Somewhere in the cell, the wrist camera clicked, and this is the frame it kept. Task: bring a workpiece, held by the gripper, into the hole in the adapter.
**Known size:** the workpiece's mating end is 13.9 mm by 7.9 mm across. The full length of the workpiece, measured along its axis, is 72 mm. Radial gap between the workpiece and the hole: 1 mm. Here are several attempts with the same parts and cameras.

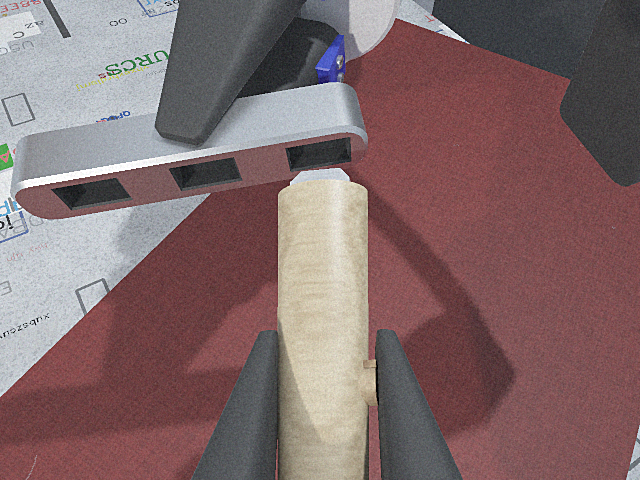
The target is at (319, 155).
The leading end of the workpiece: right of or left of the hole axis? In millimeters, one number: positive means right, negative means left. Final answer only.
-0.2
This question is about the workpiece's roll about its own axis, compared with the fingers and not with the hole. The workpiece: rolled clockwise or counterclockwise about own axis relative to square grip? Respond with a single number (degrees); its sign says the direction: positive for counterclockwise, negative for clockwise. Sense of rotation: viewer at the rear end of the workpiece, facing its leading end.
9
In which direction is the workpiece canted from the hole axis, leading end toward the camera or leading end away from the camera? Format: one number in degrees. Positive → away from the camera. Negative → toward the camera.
-6
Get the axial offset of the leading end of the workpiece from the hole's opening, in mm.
12.1

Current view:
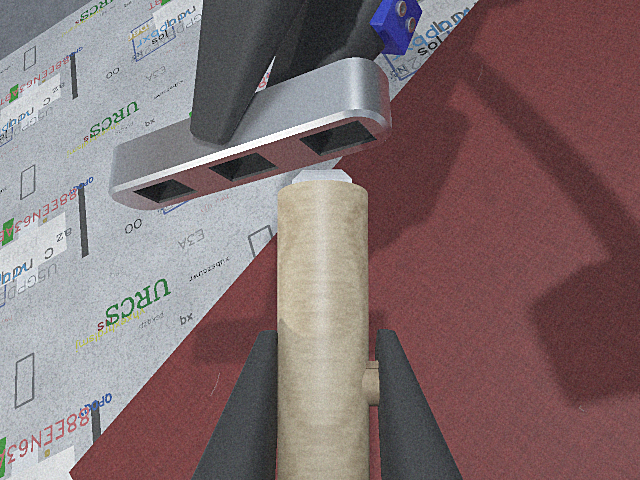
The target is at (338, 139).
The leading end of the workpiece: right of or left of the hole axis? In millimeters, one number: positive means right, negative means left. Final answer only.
-4.1
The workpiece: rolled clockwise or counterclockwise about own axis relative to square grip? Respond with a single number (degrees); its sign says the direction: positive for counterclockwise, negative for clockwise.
0
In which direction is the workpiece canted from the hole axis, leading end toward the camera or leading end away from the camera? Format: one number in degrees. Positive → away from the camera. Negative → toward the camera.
2
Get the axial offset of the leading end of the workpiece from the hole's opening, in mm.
12.0

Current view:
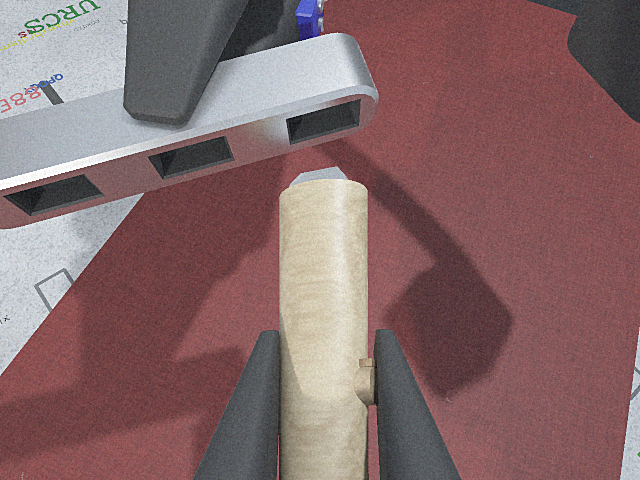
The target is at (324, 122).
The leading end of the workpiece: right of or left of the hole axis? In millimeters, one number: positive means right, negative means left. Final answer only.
-4.3
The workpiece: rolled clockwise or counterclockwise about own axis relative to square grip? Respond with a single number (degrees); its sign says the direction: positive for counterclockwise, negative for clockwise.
20
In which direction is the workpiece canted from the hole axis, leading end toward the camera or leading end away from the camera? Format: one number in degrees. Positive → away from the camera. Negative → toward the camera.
3
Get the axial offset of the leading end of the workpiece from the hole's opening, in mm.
6.8

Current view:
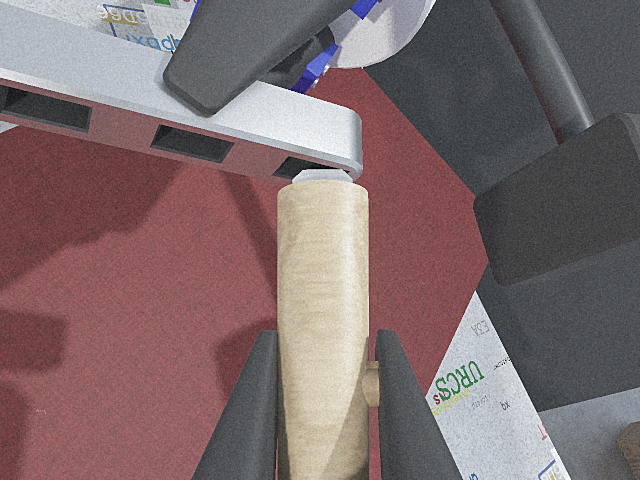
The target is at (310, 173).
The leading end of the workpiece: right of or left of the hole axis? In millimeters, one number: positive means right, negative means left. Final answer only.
3.1
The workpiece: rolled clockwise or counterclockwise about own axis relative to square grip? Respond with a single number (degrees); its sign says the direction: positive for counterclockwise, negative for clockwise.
0
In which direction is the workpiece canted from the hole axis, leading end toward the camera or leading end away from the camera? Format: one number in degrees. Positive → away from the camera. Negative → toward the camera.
0
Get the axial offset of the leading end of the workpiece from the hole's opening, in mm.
3.7

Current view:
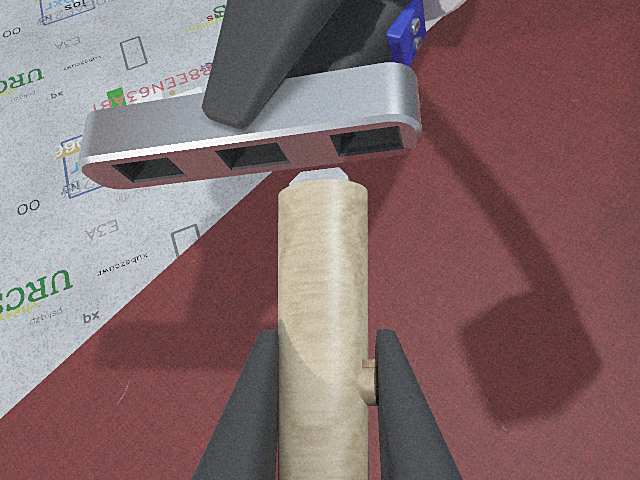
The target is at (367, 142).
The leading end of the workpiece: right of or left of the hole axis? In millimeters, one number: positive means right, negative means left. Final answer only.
-11.2
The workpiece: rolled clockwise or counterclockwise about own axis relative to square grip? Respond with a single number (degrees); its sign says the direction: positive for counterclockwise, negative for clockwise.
13
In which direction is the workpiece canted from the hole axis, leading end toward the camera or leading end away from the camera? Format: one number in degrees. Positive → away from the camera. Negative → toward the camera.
0
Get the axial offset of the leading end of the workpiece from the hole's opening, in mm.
9.7

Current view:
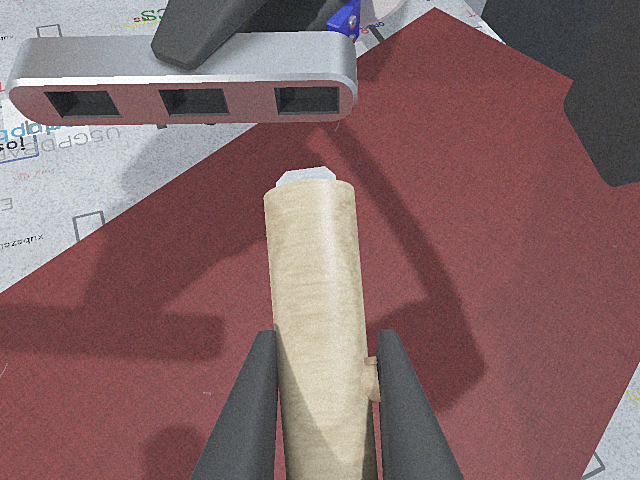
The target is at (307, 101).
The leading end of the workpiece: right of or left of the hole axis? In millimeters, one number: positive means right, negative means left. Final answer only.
0.2
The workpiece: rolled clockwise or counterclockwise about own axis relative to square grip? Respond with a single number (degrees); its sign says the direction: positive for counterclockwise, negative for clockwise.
6
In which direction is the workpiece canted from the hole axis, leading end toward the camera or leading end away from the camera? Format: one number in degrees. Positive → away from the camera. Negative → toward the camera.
-7
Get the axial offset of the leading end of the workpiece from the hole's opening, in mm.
25.8

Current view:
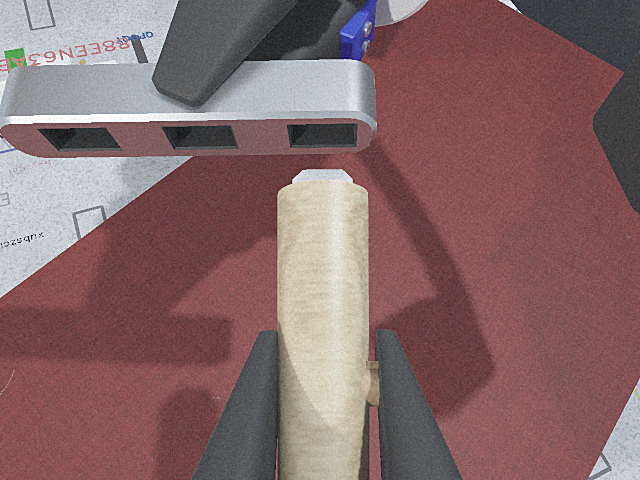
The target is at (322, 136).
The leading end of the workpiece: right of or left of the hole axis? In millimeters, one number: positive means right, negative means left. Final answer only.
0.0
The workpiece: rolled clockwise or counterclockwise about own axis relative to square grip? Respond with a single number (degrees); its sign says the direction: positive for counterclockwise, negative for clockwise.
0
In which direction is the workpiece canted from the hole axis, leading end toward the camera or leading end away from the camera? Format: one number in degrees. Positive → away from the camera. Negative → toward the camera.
0
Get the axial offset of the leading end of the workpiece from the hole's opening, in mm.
10.8
